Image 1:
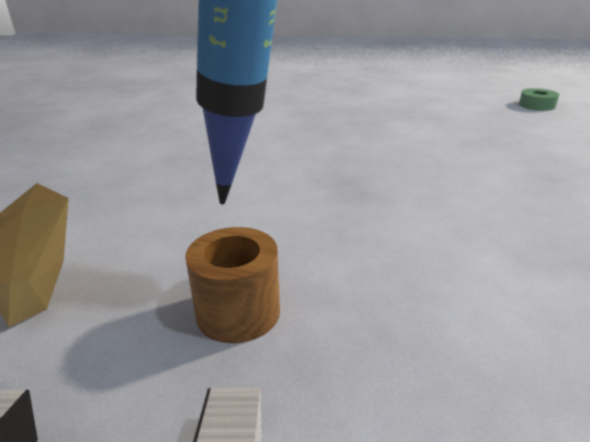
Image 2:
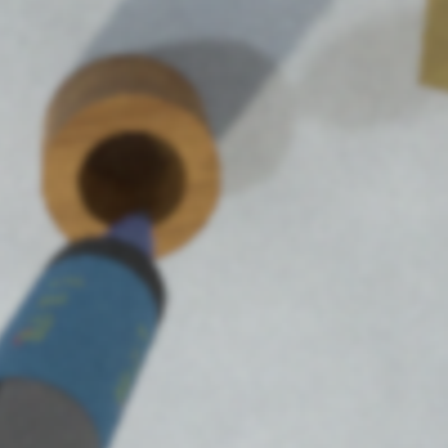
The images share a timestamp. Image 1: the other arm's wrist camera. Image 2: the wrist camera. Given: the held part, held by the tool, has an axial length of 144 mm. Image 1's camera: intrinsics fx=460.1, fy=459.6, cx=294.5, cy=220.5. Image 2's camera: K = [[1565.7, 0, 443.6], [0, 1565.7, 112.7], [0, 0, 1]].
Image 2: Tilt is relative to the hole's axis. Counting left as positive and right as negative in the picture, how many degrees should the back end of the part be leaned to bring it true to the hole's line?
-12°

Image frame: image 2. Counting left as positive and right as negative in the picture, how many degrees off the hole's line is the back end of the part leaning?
12°

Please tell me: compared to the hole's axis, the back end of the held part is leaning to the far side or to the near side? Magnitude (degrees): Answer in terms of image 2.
near side, 4°
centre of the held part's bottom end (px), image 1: [222, 202]
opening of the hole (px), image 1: [231, 251]
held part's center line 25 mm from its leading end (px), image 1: [228, 127]
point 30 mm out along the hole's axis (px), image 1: [222, 163]
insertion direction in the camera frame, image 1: [0.02, 0.86, 0.52]
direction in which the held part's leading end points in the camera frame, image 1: [-0.16, 0.77, 0.62]
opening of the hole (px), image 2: [132, 181]
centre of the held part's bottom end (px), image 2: [145, 215]
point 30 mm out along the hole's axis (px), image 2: [142, 252]
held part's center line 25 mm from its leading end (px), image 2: [113, 275]
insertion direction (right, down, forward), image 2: [-0.23, -0.30, 0.93]
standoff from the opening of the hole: 17.4 mm
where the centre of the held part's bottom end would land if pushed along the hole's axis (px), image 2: [139, 176]
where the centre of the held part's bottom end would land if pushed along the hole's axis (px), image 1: [227, 251]
